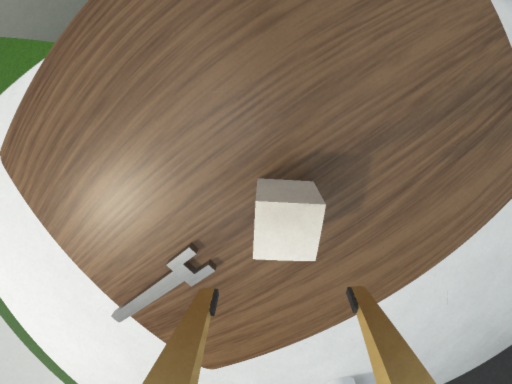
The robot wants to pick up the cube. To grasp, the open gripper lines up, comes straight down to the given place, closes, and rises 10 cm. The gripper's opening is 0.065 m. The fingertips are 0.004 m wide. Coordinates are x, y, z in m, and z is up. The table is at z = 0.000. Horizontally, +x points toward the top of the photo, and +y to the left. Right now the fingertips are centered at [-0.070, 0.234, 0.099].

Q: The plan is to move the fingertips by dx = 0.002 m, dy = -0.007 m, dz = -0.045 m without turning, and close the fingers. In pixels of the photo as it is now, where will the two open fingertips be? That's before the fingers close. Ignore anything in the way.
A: [240, 240] and [339, 239]

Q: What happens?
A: The fingers miss it, and close on air.
